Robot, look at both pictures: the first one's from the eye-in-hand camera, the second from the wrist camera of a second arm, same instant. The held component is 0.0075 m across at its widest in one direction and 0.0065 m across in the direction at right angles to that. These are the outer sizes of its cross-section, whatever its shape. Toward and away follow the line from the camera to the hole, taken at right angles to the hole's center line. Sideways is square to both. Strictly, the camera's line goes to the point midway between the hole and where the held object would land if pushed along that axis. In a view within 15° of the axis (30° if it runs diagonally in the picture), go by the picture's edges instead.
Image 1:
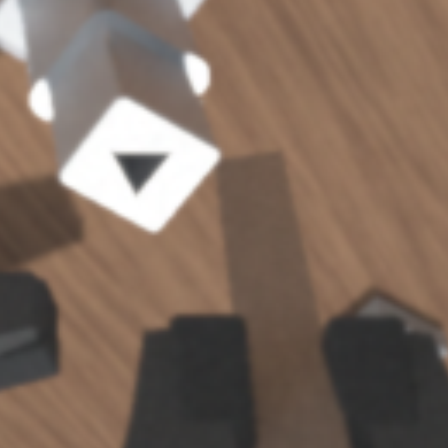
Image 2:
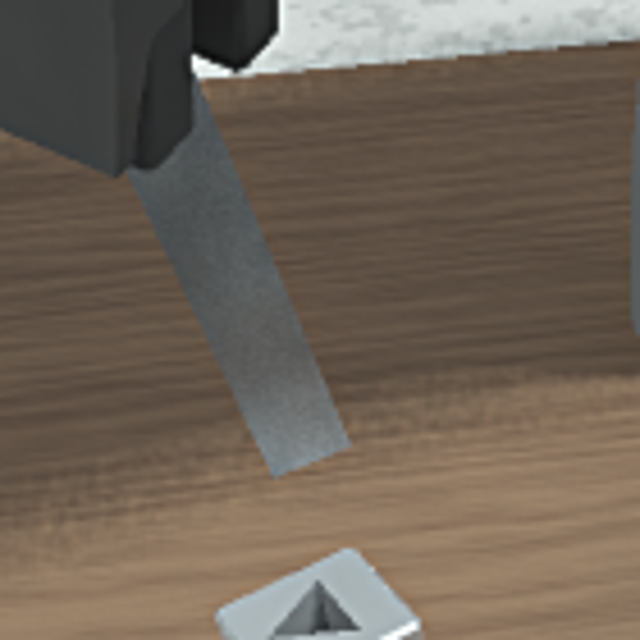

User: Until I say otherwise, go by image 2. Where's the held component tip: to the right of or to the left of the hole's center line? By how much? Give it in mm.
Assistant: 2.9 mm right
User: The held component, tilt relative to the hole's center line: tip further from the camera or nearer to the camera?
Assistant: further
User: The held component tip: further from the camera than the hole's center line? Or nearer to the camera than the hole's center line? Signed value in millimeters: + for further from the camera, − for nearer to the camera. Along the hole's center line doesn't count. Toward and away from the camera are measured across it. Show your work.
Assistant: Image 2: tip at (307, 448), hole at (315, 615)
Image 1: tip at (250, 172), hole at (139, 167)
Let g be the gap along the axis, d the offset away from image 2's camera, and s the offset to the right in image 2
s ≈ 2.9 mm
In image 2 it looks 14.8 mm out along the axis: 0.74 g + 0.67 d - 0.01 s = 14.8
In image 1 it looks 11.6 mm across the axis (right is positive): 0.92 d + 0.39 s = 11.6
Solving: g = 9.7 mm, d = 11.4 mm
=> 11.4
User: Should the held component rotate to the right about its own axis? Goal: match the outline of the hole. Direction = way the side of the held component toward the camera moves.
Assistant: no
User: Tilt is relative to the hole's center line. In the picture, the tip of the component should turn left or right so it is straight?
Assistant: left
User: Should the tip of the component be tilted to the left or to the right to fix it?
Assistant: The tip should be tilted to the left.
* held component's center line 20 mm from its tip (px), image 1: (265, 261)
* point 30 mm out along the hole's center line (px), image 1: (179, 319)
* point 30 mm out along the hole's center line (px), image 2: (241, 327)
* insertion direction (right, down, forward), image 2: [0.11, 0.70, 0.70]
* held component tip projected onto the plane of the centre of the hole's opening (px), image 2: (326, 530)
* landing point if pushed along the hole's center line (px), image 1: (233, 129)
